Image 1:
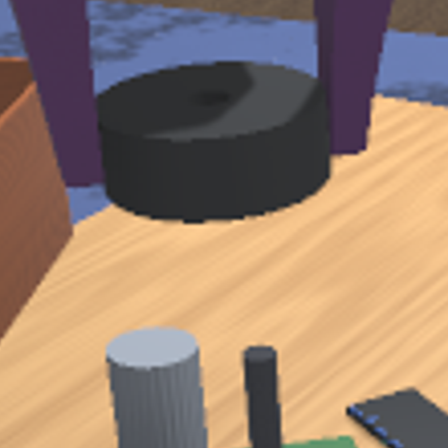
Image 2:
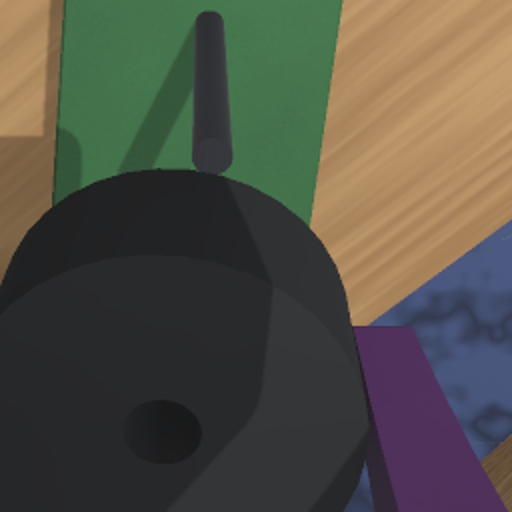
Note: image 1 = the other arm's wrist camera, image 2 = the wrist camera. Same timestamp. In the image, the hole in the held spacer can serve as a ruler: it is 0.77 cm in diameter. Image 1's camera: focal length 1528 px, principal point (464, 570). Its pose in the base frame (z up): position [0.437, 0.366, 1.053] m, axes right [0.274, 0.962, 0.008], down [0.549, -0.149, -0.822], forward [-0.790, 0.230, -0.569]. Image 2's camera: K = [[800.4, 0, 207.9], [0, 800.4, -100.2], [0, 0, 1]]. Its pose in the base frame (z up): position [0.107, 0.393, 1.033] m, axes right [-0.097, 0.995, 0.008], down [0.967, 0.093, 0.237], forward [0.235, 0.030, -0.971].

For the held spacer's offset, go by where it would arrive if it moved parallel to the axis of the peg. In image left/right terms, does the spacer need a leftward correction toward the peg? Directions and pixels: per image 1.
No
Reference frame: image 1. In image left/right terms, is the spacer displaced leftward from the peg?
Yes
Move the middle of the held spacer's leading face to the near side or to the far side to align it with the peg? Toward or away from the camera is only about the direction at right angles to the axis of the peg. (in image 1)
far side
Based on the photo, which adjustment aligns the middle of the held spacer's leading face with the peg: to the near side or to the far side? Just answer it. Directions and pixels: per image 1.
far side
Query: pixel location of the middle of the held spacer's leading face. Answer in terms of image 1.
(218, 178)
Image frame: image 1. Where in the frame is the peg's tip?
(259, 352)
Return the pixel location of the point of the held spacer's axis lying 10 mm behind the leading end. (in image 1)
(211, 122)
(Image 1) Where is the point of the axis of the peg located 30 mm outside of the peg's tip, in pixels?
(247, 200)
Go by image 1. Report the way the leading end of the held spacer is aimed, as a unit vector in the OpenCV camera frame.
[0.03, 0.81, 0.58]
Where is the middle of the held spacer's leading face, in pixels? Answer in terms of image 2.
(173, 322)
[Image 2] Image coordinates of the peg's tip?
(212, 156)
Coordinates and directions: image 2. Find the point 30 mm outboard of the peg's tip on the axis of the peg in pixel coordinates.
(215, 294)
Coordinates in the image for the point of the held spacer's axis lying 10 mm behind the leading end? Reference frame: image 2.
(166, 395)
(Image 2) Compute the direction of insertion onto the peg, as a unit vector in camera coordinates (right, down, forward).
[-0.01, -0.24, 0.97]
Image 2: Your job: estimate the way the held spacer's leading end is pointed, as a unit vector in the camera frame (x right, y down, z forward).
[0.04, -0.24, 0.97]
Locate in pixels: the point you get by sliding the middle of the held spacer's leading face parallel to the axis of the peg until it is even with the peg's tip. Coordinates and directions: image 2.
(181, 156)
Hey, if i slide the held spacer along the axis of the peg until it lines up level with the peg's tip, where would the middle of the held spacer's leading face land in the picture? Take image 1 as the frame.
(234, 356)
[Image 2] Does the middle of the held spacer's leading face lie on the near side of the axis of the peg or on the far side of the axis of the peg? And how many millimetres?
near side, 0.1 mm
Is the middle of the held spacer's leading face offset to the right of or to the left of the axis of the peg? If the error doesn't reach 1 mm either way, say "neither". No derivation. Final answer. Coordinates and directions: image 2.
left
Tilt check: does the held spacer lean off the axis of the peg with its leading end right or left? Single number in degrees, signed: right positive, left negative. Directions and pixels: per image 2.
2
